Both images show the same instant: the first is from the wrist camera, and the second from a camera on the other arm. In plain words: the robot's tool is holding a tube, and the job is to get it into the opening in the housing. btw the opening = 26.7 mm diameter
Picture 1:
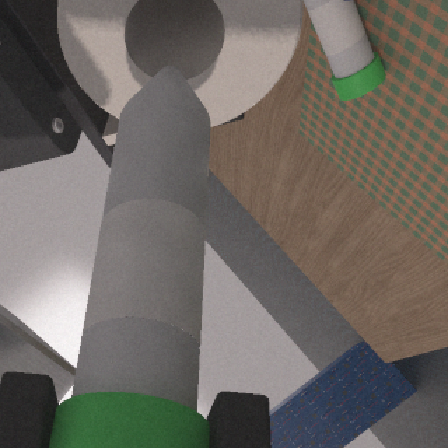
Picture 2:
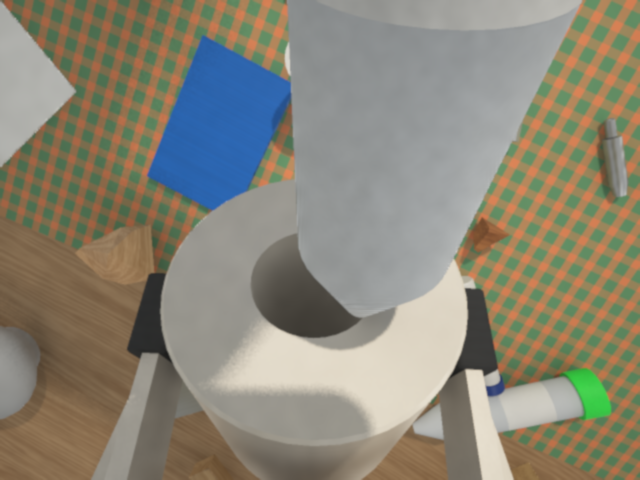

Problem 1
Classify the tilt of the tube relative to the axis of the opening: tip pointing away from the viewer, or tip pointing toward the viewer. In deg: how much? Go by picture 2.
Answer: Away, 1 degree

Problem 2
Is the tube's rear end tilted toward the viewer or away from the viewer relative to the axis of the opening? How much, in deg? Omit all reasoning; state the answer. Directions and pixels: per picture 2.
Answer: Toward, 1 degree

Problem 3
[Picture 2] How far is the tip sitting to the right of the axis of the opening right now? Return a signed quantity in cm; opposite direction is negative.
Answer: +1.02

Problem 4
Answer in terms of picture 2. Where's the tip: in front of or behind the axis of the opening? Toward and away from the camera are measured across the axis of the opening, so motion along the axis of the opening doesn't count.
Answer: In front

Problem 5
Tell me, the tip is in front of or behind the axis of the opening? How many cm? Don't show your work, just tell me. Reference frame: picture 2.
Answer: In front, 0.46 cm
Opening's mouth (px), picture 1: (174, 36)
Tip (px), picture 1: (170, 75)
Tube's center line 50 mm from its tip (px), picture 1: (155, 207)
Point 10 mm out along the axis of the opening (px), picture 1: (172, 60)
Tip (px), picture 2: (360, 303)
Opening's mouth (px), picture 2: (313, 279)
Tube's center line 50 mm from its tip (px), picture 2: (409, 64)
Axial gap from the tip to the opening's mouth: 0.02 cm
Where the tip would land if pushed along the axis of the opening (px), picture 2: (360, 304)
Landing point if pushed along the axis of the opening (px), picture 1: (170, 74)

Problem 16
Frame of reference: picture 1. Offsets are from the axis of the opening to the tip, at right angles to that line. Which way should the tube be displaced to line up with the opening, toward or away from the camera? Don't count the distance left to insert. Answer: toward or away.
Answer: toward

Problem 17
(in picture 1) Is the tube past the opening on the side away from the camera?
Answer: Yes
